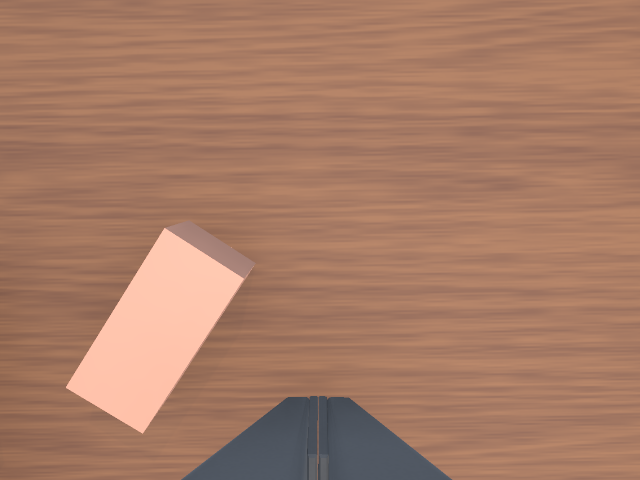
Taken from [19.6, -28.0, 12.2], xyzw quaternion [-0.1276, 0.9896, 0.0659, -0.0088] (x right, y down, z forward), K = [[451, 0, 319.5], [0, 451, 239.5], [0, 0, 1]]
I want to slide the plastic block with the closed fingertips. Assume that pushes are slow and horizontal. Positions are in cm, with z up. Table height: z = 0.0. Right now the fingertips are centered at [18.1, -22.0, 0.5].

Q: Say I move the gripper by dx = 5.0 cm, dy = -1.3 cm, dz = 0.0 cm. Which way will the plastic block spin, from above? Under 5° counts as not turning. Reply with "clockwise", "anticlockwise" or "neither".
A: clockwise

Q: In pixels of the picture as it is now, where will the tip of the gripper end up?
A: [148, 320]

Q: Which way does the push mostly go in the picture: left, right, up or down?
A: left

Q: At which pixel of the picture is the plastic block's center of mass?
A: [167, 321]
